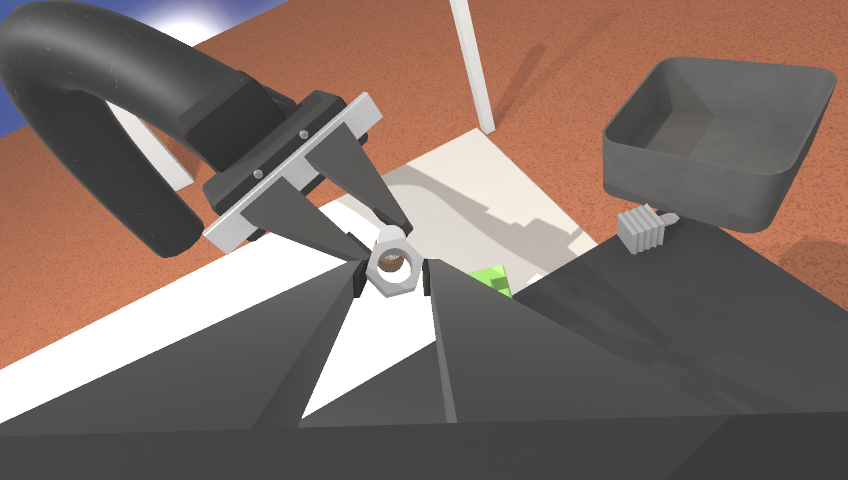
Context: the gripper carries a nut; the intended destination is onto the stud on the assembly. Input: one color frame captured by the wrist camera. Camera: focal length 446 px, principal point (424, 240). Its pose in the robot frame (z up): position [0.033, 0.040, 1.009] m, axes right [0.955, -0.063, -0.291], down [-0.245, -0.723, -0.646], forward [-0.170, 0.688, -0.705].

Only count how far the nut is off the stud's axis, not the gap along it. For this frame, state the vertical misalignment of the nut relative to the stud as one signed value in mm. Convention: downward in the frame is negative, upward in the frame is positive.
-11.1 mm
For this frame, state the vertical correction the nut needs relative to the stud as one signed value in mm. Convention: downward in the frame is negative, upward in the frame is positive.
+11.1 mm
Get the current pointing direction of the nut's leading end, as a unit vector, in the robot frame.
[-0.33, 0.47, -0.82]
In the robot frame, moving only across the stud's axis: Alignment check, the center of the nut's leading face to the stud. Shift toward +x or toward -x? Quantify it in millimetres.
+x, 1.5 mm
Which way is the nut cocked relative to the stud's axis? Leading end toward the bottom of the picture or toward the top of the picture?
down
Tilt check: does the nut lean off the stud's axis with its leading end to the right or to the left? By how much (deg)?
left, 2°
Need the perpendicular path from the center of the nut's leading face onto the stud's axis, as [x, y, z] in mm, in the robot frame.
[1.5, 9.0, 6.3]
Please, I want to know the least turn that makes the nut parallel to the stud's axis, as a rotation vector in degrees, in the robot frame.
[7, -1, -4]
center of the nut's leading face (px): (393, 271)
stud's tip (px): (391, 238)
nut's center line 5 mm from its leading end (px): (394, 267)
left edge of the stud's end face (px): (377, 238)
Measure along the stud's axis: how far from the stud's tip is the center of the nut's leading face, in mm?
Unclear from nearly end-on: probably 0 to 13 mm. A side view would help.
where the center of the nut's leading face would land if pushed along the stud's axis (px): (393, 271)
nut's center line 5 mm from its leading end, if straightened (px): (394, 269)
